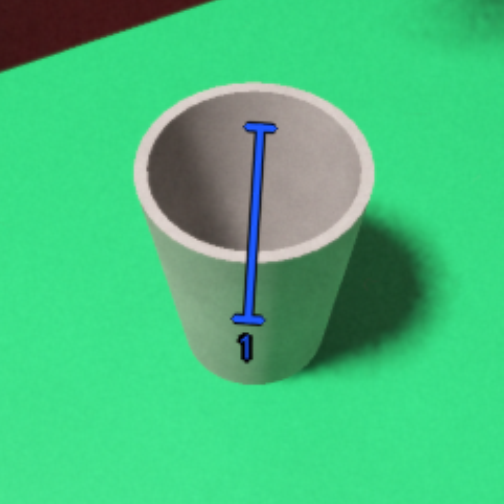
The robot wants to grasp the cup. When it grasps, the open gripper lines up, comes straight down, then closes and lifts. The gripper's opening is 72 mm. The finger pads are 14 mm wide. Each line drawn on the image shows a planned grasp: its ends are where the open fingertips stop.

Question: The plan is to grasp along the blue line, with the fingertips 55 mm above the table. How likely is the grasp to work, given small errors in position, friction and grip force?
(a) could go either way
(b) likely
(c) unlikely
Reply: b
